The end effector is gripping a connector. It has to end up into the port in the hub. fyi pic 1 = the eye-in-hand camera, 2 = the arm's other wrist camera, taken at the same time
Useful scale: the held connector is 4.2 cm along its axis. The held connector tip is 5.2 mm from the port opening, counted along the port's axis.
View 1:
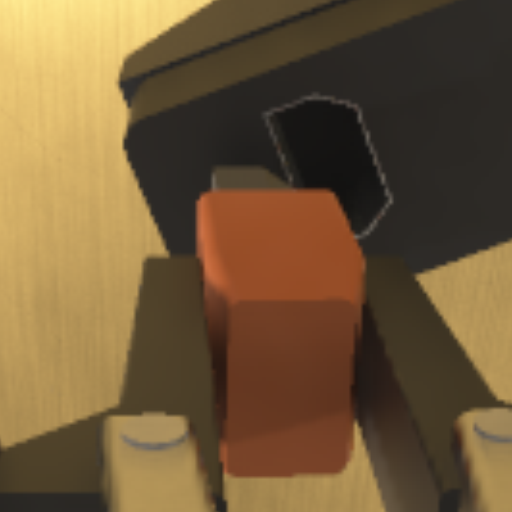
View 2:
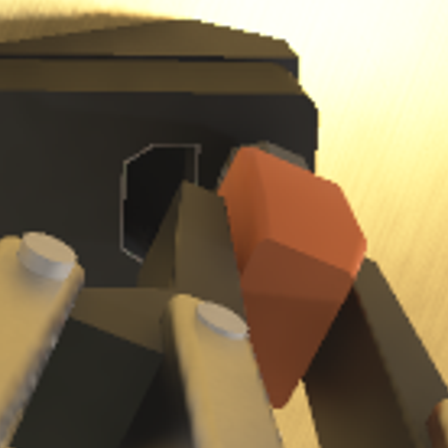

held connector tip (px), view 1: (251, 238)
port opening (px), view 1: (332, 168)
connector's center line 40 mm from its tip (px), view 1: (287, 382)
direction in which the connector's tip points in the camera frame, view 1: [-0.01, -0.29, 0.96]
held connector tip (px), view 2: (245, 199)
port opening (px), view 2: (159, 207)
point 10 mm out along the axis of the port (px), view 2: (164, 231)
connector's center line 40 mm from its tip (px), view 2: (271, 319)
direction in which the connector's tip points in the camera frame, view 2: [0.01, -0.28, 0.96]
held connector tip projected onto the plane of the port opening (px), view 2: (240, 187)
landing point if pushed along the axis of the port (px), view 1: (251, 223)
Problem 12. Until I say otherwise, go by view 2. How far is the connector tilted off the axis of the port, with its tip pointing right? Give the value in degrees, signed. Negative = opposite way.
4
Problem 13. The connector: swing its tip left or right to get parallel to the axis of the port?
left
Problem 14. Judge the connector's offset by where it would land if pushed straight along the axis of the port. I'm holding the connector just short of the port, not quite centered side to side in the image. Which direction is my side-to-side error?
Rightward.
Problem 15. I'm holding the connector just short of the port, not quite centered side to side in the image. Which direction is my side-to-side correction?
Leftward.
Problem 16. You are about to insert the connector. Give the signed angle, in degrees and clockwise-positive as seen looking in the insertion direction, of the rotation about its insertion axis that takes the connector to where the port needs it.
-22°
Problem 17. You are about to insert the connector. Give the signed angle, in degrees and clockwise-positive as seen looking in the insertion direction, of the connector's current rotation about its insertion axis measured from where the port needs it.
+22°
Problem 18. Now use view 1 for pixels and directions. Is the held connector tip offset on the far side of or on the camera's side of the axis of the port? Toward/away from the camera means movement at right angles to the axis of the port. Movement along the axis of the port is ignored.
far side
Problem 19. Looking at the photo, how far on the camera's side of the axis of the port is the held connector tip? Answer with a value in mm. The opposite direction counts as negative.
-5.4
